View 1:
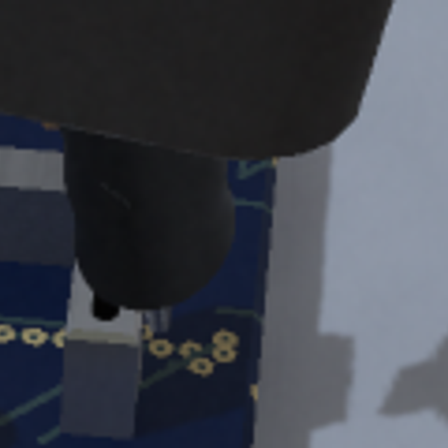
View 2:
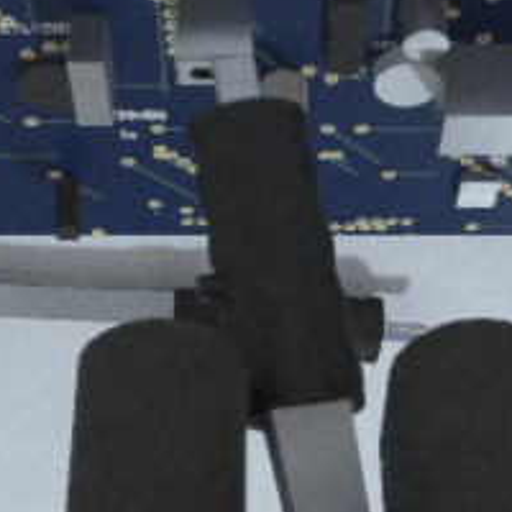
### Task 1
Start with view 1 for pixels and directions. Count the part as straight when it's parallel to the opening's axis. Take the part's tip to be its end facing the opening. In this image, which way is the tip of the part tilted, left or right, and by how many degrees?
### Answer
Right, 6.9 degrees
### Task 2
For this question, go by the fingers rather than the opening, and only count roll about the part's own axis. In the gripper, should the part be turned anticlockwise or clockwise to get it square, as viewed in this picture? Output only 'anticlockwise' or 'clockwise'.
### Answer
anticlockwise
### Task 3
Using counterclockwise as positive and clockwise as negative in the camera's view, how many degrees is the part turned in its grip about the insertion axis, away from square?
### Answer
-7.1°
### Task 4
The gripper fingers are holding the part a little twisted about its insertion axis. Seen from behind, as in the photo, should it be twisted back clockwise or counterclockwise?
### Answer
Counterclockwise
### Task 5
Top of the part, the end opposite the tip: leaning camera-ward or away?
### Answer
Camera-ward
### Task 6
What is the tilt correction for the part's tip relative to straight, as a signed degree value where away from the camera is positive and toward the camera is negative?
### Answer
-10.2°
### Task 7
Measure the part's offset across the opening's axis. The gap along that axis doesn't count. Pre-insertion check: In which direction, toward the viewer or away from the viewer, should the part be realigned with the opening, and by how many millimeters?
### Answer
Away from the viewer, 1.8 mm
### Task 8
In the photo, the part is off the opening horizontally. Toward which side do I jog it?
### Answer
The left side
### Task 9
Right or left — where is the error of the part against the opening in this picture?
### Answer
Right
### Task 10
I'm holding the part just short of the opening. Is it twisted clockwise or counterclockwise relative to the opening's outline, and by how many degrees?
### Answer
Clockwise, 6.5 degrees.
